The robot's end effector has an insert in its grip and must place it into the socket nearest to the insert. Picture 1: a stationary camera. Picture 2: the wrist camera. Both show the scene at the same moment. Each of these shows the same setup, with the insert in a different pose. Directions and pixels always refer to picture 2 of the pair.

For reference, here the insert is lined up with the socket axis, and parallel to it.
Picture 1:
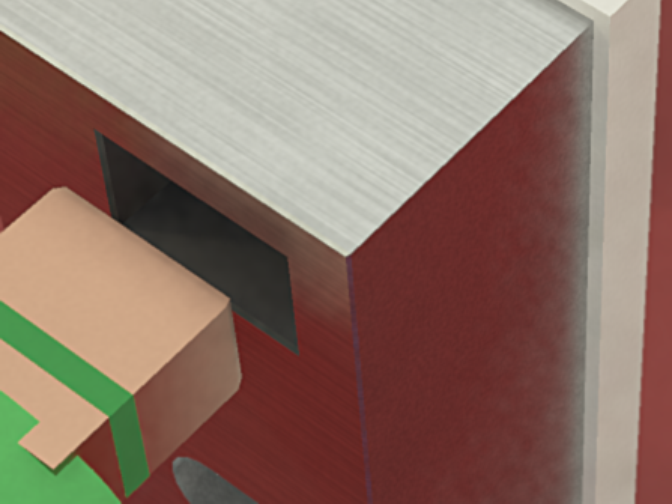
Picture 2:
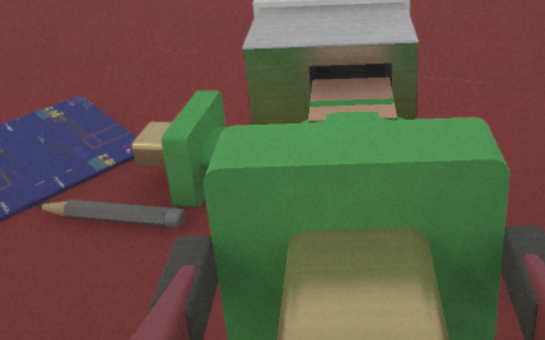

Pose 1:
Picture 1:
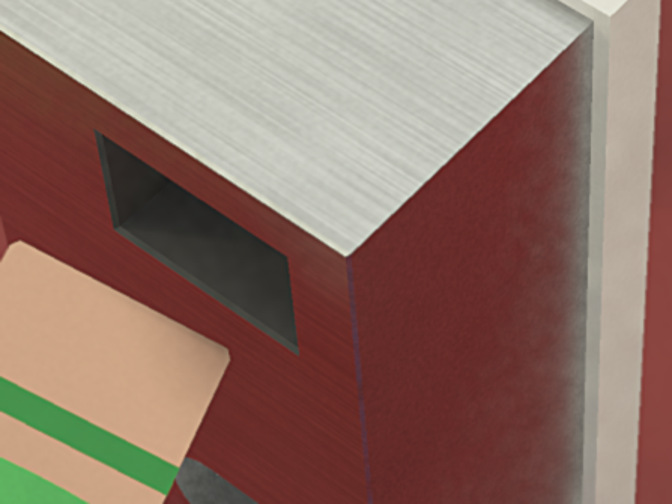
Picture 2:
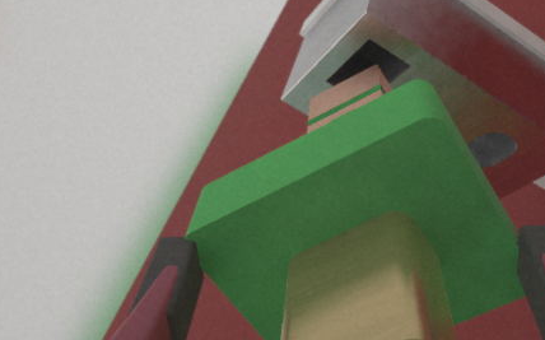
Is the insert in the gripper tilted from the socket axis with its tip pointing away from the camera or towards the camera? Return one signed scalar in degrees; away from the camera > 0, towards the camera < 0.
20
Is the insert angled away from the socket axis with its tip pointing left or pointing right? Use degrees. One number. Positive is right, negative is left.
-8
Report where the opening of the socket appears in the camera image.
[366, 73]
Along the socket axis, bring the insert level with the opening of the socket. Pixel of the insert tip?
[362, 65]

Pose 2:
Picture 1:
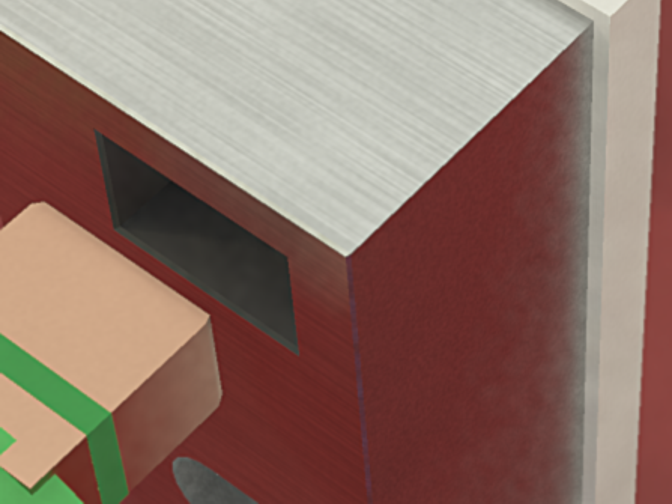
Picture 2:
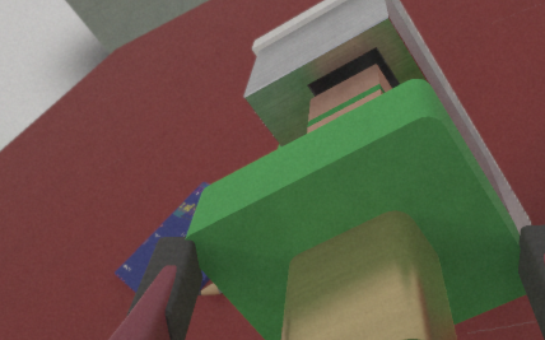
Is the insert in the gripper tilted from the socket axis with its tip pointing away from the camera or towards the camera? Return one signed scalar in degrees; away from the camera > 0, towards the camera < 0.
0
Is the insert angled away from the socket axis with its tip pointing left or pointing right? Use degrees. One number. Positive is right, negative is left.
0
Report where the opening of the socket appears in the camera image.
[354, 86]
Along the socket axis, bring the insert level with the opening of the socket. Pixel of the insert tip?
[353, 83]

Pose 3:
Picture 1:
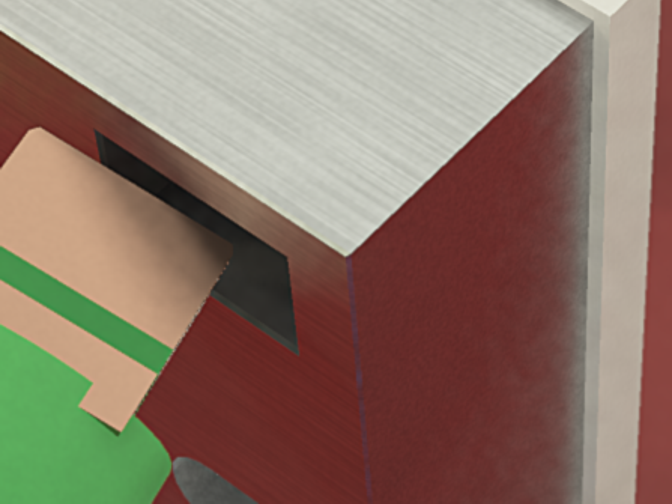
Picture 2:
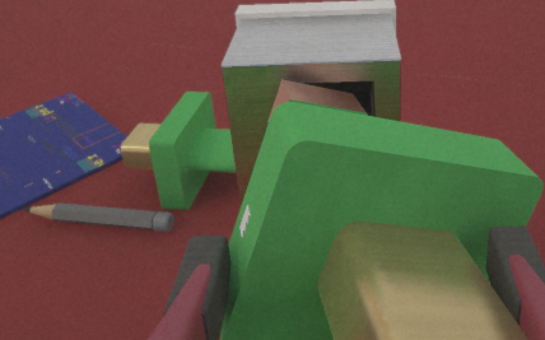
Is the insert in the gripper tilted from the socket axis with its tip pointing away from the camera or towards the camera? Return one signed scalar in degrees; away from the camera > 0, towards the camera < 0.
4
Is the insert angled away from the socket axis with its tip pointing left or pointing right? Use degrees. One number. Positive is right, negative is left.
-16
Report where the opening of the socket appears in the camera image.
[332, 105]
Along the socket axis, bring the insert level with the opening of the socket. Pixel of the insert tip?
[311, 99]

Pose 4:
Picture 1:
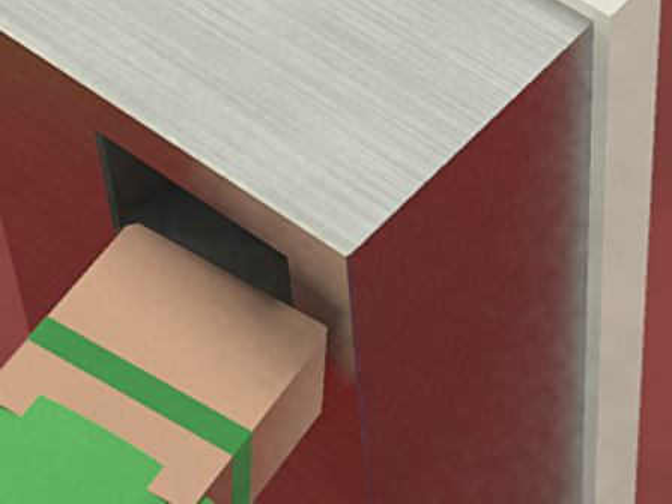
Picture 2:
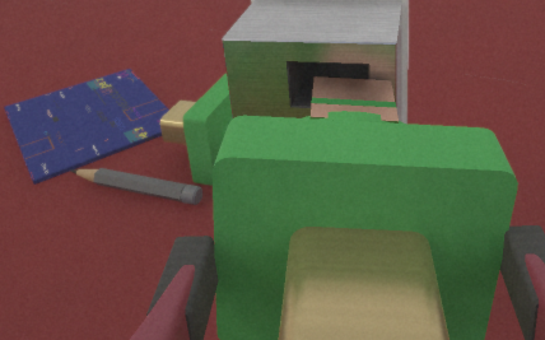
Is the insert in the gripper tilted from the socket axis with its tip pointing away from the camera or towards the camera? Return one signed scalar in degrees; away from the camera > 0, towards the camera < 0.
4
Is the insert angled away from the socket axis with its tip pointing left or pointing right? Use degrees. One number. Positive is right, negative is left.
-8
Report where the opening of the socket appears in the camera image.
[328, 86]
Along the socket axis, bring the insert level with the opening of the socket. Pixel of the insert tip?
[352, 92]

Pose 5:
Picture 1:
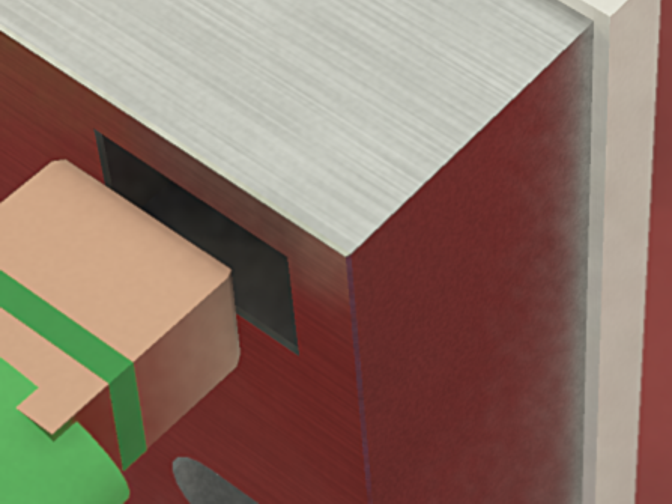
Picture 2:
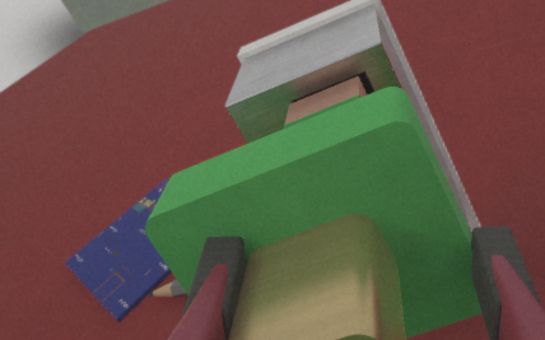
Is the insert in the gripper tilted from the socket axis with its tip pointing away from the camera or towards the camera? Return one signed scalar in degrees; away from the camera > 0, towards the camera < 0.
2
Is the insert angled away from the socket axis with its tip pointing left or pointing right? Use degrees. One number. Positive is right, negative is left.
1
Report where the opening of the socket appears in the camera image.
[338, 107]
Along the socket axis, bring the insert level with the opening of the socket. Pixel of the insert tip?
[333, 99]
